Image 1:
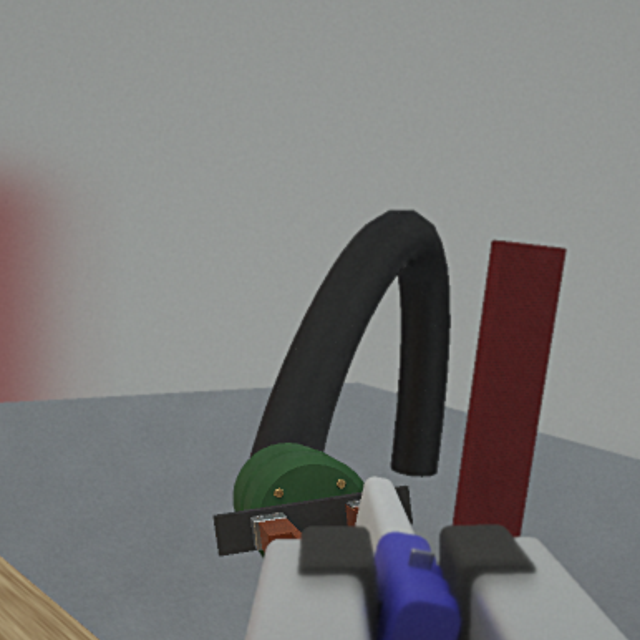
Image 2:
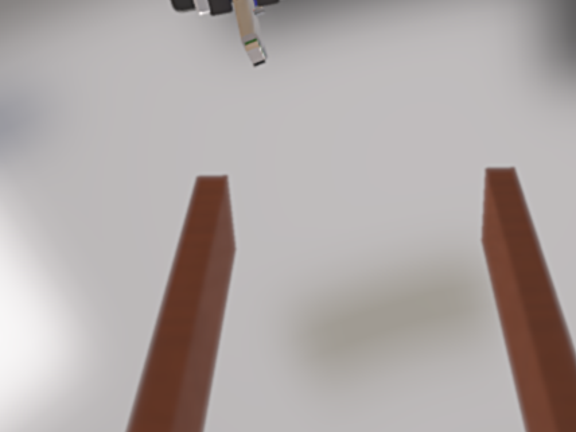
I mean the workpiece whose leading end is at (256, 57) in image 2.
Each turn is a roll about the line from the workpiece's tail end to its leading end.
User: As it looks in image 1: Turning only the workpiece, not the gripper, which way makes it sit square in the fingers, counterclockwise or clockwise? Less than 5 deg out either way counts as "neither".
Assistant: Counterclockwise

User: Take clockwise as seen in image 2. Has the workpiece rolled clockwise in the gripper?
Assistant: No
